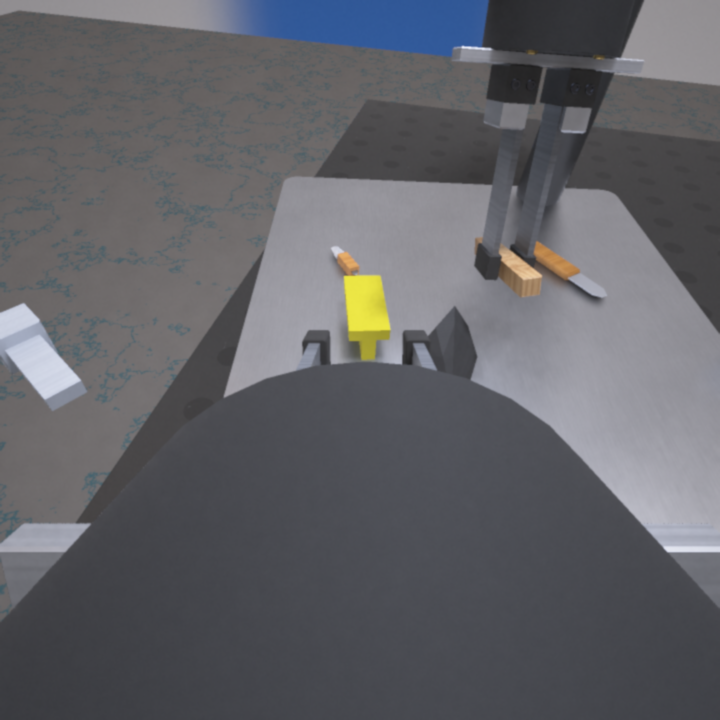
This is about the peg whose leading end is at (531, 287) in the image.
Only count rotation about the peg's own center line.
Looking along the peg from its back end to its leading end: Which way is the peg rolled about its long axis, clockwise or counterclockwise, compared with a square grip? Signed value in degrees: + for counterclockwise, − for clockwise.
-8

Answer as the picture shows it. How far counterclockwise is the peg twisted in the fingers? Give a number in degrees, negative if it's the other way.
8

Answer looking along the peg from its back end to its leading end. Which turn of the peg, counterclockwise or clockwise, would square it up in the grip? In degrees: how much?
8° counterclockwise
